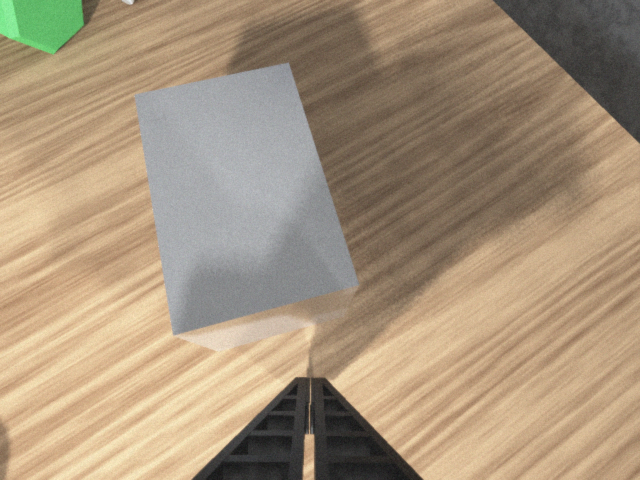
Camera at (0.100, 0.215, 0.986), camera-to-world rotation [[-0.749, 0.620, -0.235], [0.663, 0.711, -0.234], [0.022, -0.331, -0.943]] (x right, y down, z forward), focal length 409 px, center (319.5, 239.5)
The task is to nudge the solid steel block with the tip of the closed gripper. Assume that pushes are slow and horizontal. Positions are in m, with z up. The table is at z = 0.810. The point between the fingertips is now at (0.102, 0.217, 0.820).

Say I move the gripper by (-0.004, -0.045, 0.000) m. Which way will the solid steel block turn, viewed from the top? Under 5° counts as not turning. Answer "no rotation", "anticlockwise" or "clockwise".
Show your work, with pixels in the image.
The push goes from (310, 391) to (245, 297).
In the image, it goes mostly up.
The center of mass is at (250, 218). Projected to the push's height, it's at (257, 235).
The push's line passes left of the center of mass.
Pushing up, left of the center of mass, turns it clockwise.
Answer: clockwise

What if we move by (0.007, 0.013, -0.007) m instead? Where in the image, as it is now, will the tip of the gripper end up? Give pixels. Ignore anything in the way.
(317, 430)

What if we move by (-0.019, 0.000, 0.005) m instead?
(346, 356)
